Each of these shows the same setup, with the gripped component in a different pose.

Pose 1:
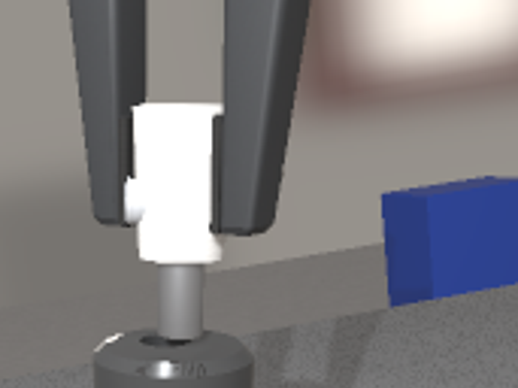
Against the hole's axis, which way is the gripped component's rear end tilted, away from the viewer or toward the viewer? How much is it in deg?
0°
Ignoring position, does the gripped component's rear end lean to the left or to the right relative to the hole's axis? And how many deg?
1° right
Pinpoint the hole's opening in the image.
(165, 340)
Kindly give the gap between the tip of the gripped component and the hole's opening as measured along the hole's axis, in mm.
2

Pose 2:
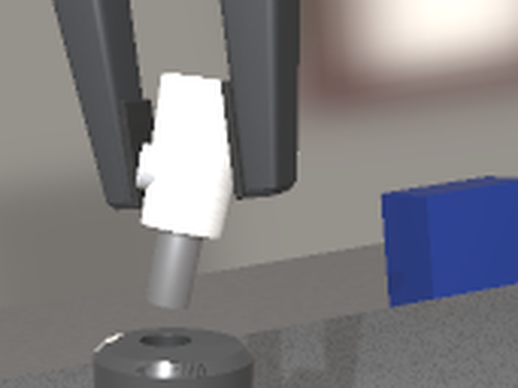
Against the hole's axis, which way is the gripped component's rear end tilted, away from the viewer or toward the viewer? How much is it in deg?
1° away
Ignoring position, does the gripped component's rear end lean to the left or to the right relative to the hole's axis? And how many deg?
11° right
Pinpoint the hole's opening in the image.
(165, 340)
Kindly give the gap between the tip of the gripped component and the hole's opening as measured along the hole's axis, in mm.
7

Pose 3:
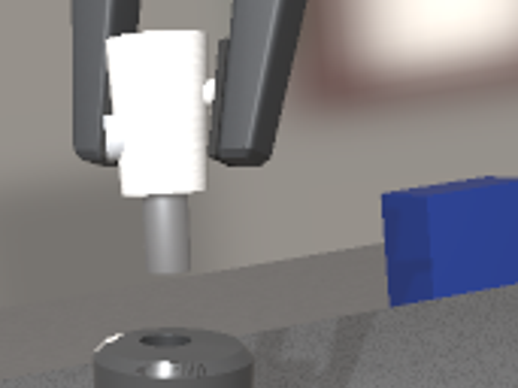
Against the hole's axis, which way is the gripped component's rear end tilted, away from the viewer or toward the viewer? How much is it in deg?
1° away
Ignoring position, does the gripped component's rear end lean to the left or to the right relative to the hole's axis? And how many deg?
3° left
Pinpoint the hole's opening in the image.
(165, 340)
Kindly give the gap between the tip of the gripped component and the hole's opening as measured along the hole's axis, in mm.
14

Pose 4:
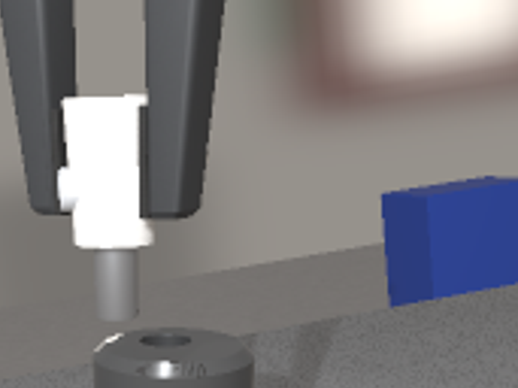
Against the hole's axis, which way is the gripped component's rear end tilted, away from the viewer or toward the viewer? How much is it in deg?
1° toward
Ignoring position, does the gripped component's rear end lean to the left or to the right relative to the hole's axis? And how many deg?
1° left
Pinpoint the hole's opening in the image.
(165, 340)
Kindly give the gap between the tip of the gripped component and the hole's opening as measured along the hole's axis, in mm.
4

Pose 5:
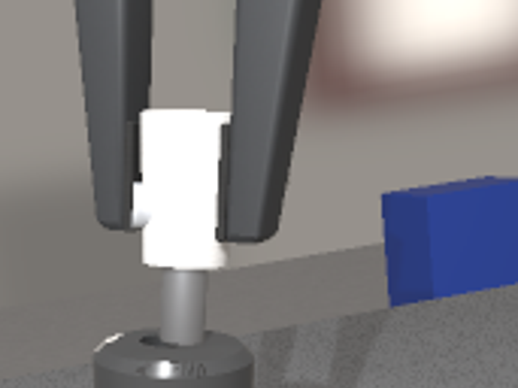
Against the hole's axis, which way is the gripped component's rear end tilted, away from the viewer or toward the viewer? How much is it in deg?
1° away
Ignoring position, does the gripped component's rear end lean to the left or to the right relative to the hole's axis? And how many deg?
2° right
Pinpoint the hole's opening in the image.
(165, 340)
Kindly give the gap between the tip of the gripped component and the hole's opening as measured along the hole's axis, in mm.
0

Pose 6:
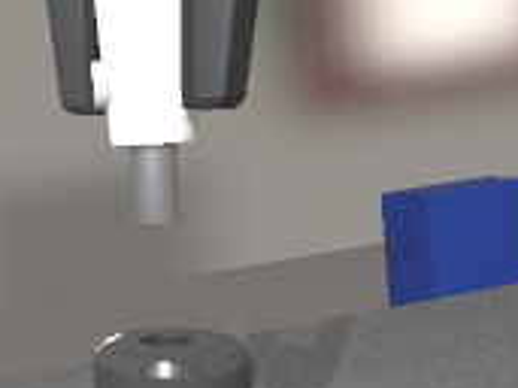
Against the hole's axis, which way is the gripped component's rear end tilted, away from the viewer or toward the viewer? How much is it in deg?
4° toward
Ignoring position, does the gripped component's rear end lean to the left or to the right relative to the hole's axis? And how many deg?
3° left
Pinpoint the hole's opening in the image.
(165, 340)
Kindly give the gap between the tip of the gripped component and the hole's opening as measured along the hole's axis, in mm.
24

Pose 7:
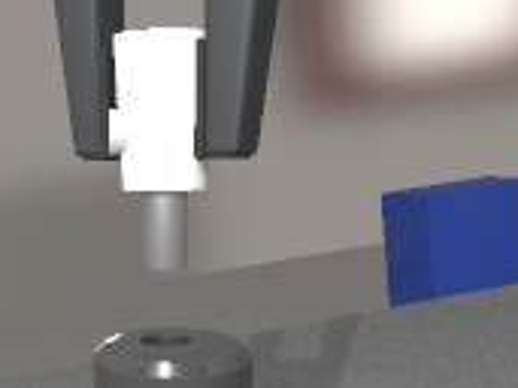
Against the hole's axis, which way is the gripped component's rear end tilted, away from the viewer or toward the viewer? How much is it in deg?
0°
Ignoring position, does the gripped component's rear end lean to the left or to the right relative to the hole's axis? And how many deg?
0°
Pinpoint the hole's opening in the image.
(165, 340)
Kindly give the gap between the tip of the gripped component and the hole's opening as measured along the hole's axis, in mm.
15

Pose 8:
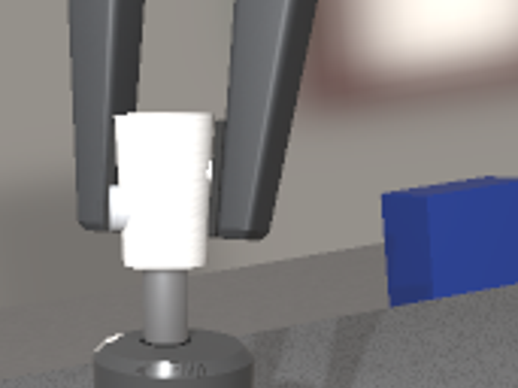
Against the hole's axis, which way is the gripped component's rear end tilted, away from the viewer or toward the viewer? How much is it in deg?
0°
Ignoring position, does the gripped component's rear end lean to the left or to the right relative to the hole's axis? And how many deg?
0°
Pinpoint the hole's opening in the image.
(165, 340)
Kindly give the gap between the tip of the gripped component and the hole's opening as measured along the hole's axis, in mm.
0
